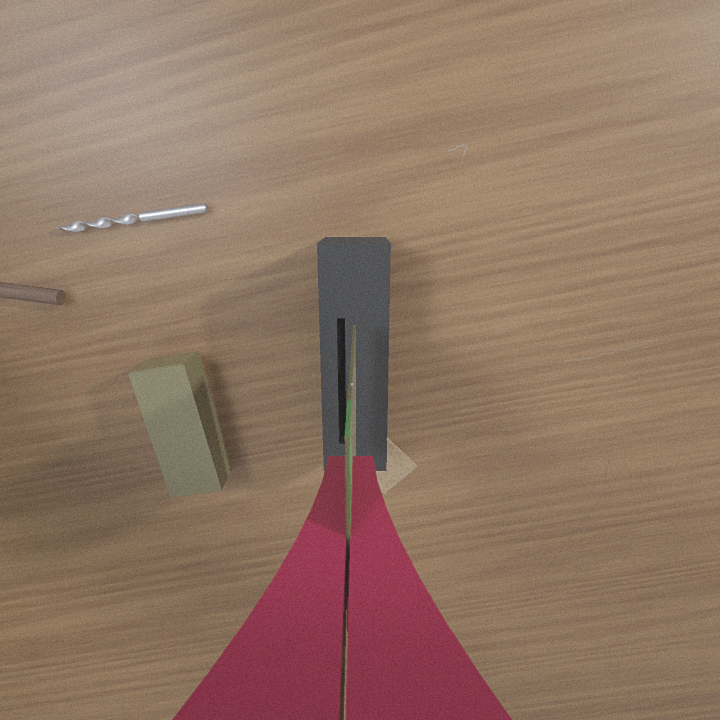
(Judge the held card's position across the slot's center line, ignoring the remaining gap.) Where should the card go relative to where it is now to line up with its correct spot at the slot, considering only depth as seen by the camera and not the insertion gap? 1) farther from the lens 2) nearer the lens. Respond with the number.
1

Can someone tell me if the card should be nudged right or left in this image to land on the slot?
It should be nudged left.
